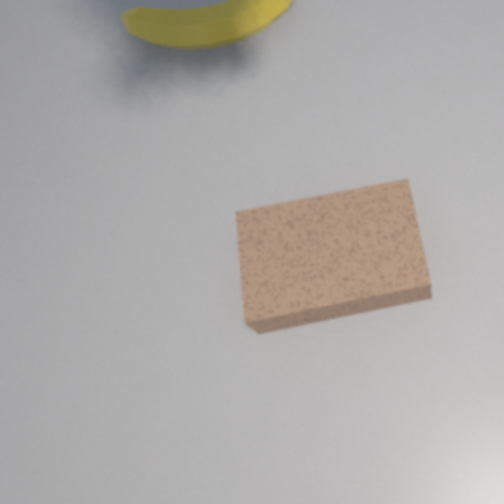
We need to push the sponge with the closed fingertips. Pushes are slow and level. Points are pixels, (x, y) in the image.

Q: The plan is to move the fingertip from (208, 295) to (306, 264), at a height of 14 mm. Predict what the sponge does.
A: It slides along with almost no turn.
